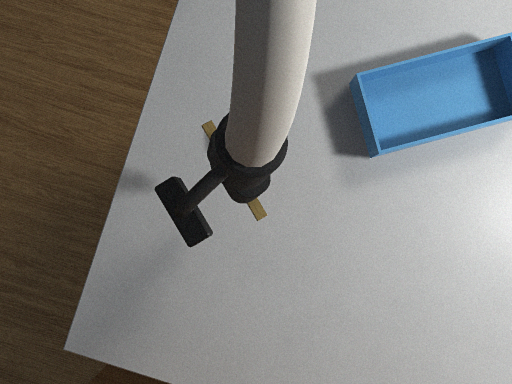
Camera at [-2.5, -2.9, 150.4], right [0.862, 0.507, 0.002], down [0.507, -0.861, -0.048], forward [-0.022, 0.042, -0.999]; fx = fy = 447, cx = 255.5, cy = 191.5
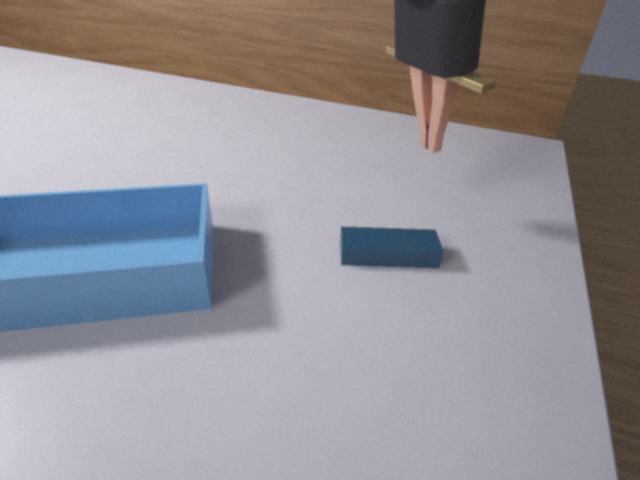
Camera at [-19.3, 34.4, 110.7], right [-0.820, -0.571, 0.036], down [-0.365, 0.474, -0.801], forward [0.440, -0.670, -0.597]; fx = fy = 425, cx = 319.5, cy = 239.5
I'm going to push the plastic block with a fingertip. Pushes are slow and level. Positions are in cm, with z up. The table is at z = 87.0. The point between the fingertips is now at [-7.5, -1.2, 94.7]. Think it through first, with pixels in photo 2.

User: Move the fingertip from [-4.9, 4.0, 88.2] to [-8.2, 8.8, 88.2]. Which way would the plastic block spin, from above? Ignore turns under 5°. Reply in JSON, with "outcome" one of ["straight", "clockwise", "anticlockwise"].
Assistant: Center of mass: [389, 246]
Path: [369, 223] to [375, 262]
Looking along the push, its line passes 1.5 cm right of the center of mass.
Pushing on the right turns it counterclockwise.
Answer: {"outcome": "anticlockwise"}
